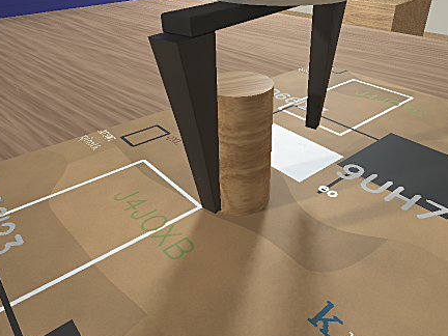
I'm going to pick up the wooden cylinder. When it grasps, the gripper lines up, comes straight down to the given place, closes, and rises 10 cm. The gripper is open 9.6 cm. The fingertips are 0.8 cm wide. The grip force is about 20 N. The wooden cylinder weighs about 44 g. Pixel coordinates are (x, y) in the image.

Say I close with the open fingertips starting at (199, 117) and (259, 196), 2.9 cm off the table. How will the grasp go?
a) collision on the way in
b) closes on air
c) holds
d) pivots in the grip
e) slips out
c
